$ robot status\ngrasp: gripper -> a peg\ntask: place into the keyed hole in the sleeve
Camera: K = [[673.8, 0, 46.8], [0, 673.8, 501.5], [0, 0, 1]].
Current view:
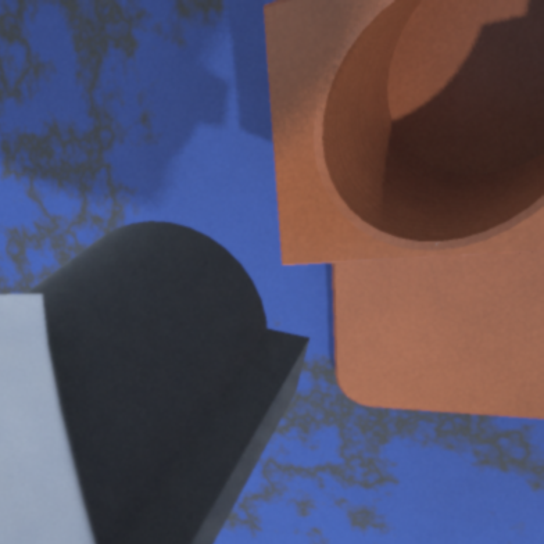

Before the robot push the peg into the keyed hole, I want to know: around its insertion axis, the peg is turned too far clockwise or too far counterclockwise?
Too far clockwise
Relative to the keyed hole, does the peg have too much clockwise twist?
Yes.
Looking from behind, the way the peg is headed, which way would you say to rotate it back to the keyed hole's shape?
Counterclockwise.
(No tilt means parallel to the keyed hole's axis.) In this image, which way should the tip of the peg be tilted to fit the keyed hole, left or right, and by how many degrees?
Right, 5 degrees
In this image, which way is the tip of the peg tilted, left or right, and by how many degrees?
Left, 5 degrees
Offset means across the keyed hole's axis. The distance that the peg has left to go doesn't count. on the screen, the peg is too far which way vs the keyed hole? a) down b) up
a
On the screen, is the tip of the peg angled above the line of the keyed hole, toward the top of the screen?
No
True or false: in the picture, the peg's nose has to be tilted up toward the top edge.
True
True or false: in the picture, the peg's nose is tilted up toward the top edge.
False
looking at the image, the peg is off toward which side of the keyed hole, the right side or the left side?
the left side
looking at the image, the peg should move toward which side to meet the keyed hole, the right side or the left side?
the right side
